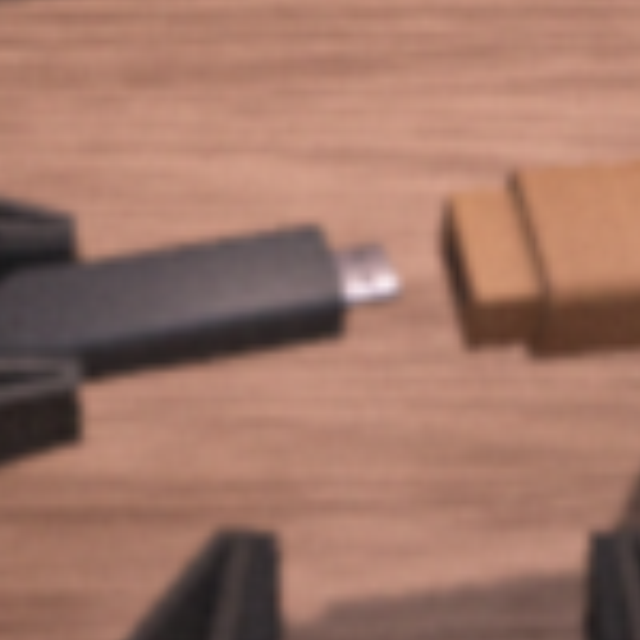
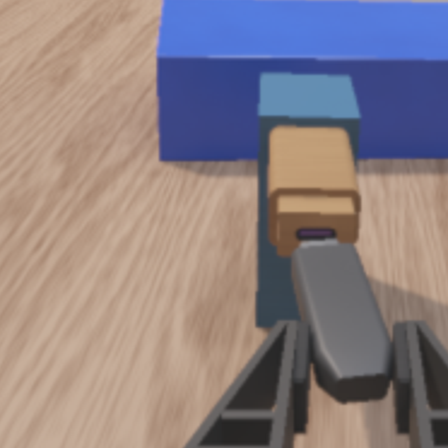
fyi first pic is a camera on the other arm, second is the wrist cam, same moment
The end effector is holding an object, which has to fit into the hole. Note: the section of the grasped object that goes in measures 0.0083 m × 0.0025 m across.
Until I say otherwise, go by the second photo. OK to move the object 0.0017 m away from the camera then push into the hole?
No. Tilt the object's rear end 5 degrees left, pivoting on its leading end. Turn it 3 degrees clockwise, as seen from its rear end. Then make that move, and guide it straight in.
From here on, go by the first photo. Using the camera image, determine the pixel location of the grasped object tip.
(390, 270)
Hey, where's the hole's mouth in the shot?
(456, 271)
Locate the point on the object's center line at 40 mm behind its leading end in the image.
(46, 328)
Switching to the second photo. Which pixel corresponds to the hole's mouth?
(316, 234)
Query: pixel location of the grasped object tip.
(319, 245)
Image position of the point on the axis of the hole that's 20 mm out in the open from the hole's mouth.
(320, 282)
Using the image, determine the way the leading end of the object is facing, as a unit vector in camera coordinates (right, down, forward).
[-0.17, -0.41, 0.90]
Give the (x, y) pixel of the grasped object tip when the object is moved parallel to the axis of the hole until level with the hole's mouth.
(317, 227)
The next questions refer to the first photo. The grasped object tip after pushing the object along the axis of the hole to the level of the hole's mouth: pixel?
(459, 264)
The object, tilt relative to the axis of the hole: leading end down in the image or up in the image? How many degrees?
Up, 4 degrees
